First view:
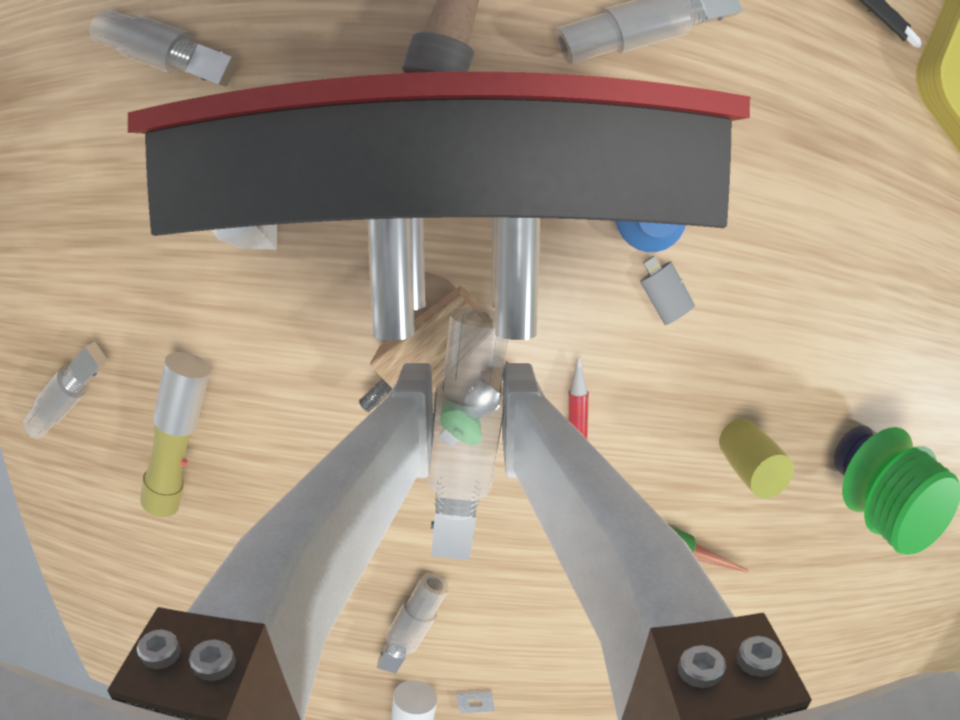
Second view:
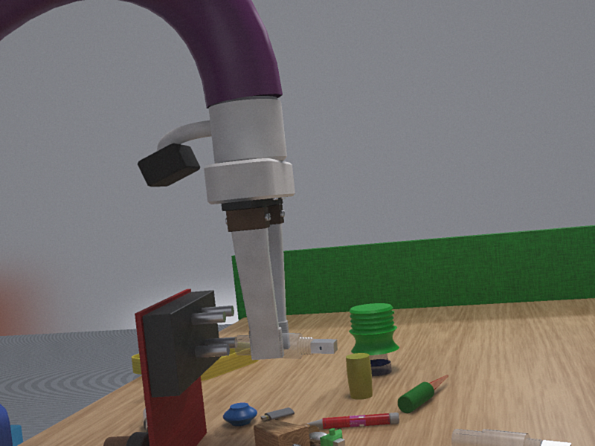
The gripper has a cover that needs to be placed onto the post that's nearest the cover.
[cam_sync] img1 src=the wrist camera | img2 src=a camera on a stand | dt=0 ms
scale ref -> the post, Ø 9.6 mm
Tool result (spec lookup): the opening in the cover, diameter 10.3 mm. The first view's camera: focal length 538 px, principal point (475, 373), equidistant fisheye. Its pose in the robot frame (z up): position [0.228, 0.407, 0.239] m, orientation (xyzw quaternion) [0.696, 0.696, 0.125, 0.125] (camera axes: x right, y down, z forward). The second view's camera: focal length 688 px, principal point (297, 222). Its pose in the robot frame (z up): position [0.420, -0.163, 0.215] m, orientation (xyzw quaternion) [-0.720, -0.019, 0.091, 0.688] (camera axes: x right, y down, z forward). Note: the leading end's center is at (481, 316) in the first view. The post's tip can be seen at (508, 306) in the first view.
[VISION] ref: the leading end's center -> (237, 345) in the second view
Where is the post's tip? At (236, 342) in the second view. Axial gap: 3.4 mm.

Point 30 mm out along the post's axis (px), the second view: (269, 339)
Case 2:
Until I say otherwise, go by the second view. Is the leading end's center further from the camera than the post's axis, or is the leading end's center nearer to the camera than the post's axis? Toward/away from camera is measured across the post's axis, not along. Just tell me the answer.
Nearer
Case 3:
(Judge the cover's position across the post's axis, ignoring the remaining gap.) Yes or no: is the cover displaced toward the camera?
Yes
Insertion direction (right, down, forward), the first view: [0.00, -0.94, -0.35]
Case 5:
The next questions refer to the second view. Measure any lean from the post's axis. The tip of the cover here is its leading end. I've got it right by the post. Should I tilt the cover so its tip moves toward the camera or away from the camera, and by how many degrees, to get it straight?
Tip toward the camera, 6°
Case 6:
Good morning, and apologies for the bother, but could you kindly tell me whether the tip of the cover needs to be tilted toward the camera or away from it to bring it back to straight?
Toward
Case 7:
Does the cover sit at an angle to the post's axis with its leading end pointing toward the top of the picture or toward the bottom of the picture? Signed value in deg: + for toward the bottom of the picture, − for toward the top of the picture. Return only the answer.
-4
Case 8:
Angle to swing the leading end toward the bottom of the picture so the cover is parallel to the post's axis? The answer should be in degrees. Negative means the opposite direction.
4
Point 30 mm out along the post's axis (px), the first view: (506, 405)
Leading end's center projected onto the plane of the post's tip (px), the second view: (234, 345)
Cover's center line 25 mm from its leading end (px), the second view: (265, 345)
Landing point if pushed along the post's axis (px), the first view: (481, 305)
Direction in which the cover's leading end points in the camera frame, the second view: [-0.96, 0.04, 0.27]
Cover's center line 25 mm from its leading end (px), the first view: (470, 396)
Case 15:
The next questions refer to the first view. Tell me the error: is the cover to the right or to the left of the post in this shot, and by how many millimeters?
To the left, 8 millimeters
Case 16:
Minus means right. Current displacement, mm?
8 mm
